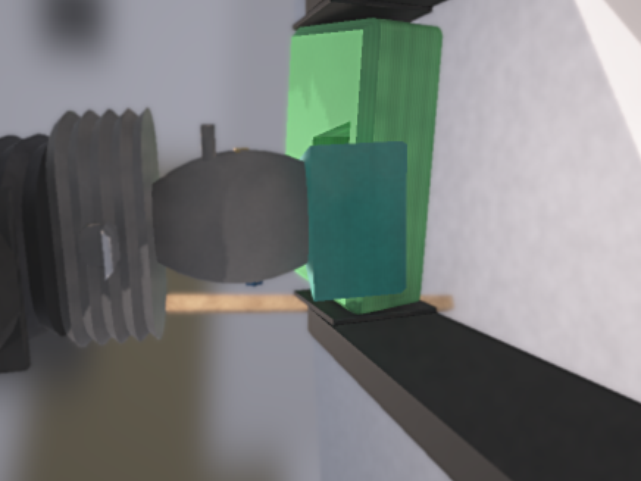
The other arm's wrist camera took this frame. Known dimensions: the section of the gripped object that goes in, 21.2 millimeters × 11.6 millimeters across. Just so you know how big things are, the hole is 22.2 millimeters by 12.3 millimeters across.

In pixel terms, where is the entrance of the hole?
(327, 177)
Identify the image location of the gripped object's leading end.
(393, 206)
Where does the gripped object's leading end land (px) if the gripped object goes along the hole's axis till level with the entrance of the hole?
(408, 205)
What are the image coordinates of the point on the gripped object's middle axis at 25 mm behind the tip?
(219, 218)
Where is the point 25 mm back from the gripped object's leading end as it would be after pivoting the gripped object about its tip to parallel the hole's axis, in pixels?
(232, 223)
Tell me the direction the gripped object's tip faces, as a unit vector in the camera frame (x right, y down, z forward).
[0.99, -0.05, 0.13]
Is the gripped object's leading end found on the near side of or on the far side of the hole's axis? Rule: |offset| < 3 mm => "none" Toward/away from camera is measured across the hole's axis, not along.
Near side
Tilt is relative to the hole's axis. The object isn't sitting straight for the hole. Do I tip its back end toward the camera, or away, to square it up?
Toward
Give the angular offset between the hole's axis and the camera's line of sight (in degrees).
57°
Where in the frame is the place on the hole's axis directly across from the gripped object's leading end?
(314, 177)
